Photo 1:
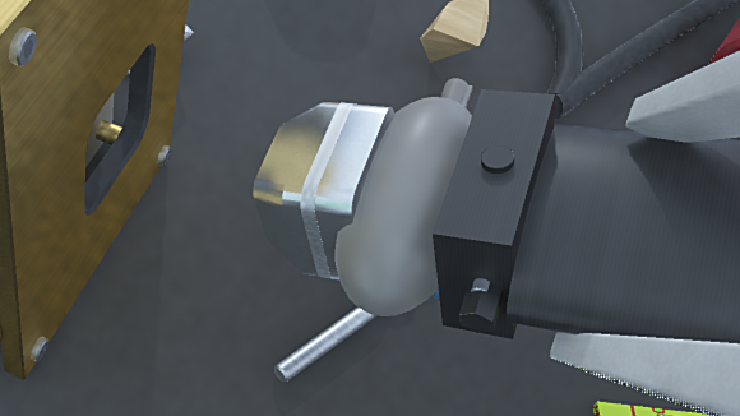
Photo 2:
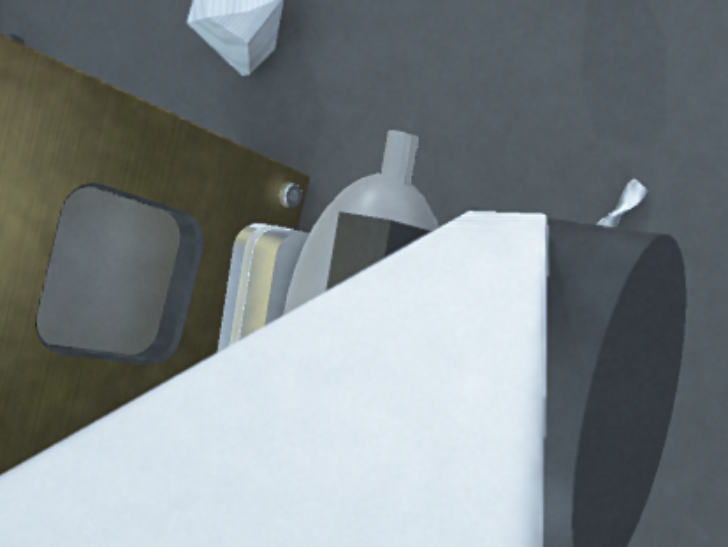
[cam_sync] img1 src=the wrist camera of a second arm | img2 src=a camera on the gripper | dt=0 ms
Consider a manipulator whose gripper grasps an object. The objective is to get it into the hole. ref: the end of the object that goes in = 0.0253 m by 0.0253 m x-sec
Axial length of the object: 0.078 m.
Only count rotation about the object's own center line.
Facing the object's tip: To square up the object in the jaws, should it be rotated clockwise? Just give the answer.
yes
